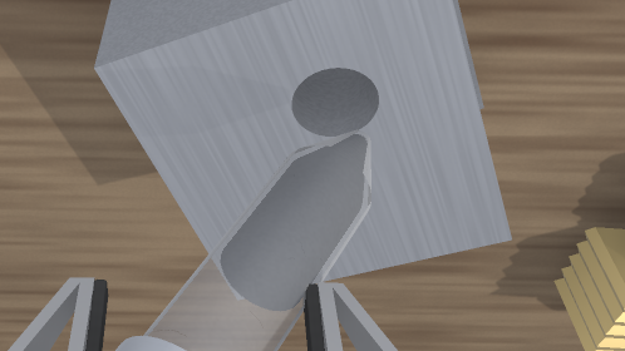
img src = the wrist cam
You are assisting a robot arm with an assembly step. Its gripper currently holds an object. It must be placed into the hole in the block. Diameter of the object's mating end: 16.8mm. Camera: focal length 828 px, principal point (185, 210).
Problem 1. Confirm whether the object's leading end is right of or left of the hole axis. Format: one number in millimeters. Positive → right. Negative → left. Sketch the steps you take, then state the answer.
Tip at (359, 139), hole at (335, 103)
Gap along the axis ≈ 15.9 mm
Pushed straight in, it lands at (353, 87)
Its miss has a component of 20.2 px right
Scale that way ≈ 5.12 px/mm
Offset = 20.2 / 5.12 = 3.9 mm
=> 3.9
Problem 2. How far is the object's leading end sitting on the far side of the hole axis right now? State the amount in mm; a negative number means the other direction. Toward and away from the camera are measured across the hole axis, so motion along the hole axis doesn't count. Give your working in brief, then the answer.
Tip at (359, 139), hole at (335, 103)
Gap along the axis ≈ 15.9 mm
Pushed straight in, it lands at (353, 87)
Its miss has a component of 13.5 px towards the camera
Scale that way ≈ 3.99 px/mm
Offset = 13.5 / 3.99 = 3.4 mm
=> -3.4
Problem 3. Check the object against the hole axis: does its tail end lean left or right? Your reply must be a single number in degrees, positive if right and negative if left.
-27
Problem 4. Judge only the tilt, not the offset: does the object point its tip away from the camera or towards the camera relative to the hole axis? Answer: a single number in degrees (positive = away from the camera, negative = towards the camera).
7
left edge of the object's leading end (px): (349, 138)
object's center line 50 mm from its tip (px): (226, 323)
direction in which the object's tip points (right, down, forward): [0.52, -0.59, 0.61]
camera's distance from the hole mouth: 17.1 cm
